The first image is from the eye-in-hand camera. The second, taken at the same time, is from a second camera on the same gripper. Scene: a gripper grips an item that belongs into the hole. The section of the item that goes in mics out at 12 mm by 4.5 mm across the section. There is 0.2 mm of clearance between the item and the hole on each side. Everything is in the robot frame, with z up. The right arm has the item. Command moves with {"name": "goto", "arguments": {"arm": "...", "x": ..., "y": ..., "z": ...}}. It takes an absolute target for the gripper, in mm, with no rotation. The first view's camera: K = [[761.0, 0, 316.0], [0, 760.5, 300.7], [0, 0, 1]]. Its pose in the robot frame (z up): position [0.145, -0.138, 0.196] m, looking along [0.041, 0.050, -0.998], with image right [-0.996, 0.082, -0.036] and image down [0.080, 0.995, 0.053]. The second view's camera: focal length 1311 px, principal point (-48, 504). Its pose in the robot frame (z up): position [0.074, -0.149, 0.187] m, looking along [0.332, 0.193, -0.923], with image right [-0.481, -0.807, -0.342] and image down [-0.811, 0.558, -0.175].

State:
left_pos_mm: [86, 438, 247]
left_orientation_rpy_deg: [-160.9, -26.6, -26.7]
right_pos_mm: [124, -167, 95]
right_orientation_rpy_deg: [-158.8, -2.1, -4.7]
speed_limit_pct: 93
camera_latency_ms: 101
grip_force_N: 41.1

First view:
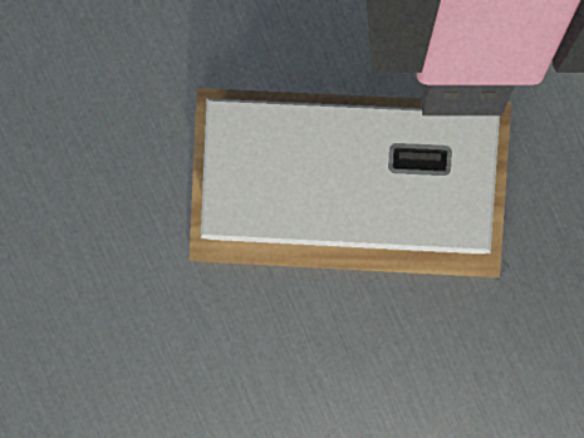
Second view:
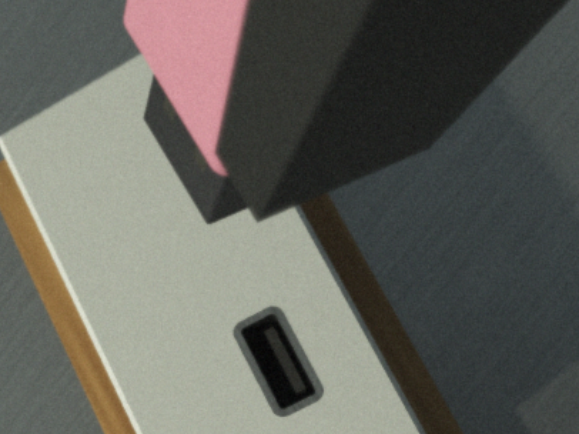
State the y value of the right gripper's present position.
-167 mm
